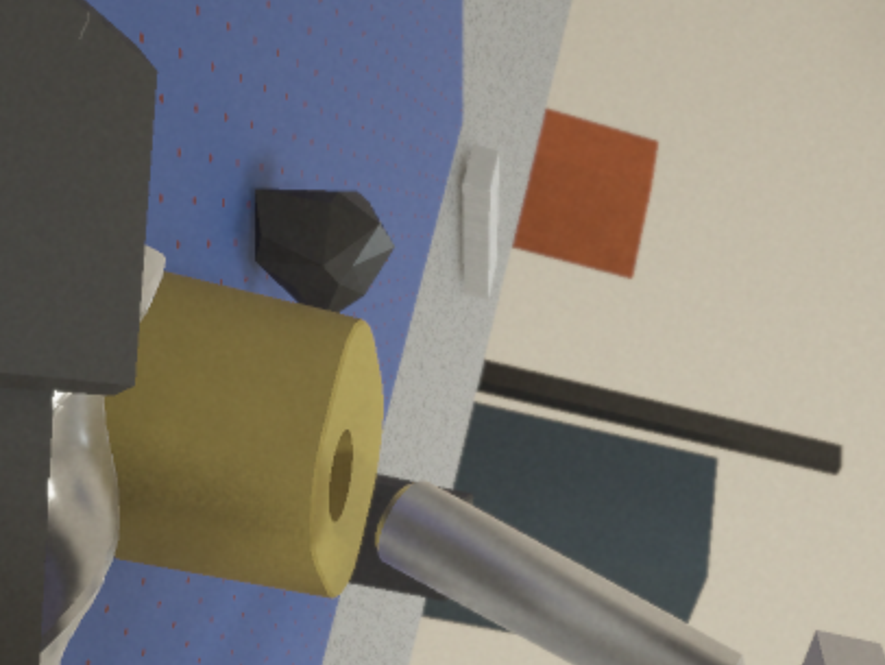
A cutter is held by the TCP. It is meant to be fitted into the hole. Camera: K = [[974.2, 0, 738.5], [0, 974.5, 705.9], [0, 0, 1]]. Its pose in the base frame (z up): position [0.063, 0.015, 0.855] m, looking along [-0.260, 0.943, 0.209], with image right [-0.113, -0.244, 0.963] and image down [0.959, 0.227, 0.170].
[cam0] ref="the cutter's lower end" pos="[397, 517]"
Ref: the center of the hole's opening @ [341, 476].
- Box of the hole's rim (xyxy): [328, 429, 352, 522]
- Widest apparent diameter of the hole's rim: 94 px
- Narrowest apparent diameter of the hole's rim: 21 px
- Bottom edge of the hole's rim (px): [334, 522]
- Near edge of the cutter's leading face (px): [383, 512]
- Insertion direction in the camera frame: [-0.96, -0.17, -0.21]
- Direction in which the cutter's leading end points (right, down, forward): [-0.88, -0.48, -0.01]
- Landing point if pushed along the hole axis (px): [327, 503]
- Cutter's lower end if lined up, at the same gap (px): [408, 490]
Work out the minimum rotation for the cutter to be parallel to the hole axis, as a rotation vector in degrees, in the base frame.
[-6, -21, 0]
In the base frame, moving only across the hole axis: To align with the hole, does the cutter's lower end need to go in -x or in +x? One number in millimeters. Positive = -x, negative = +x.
5.6
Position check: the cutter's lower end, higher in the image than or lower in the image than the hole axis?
Lower
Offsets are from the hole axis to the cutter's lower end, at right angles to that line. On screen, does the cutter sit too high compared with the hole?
No
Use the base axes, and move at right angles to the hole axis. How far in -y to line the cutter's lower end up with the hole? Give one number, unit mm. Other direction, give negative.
-3.6
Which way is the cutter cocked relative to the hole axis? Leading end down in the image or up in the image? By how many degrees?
Up, 17°
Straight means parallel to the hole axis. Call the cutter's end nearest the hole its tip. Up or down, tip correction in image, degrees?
Down 17°
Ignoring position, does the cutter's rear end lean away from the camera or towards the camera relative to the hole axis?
Towards
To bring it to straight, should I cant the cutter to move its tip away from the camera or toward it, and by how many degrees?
Tip toward the camera, 14°
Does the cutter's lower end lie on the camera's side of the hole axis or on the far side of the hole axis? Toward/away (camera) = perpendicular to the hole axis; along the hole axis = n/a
Camera's side
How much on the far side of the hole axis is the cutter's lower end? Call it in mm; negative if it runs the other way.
-5.5
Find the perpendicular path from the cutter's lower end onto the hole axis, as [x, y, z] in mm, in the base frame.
[-5.6, 3.6, 0.0]
